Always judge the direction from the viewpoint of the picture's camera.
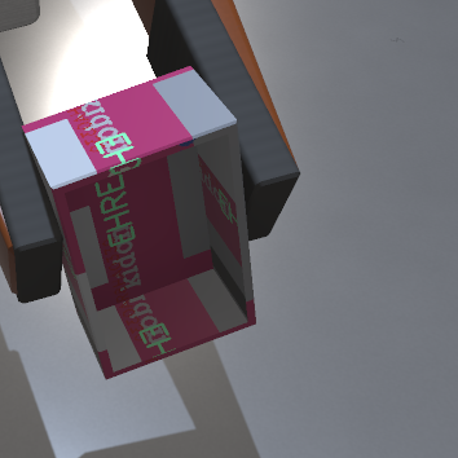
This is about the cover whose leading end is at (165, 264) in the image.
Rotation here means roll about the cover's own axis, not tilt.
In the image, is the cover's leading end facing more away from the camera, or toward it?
Toward
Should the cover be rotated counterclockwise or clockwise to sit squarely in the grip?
Clockwise
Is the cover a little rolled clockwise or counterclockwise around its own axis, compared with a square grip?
Counterclockwise
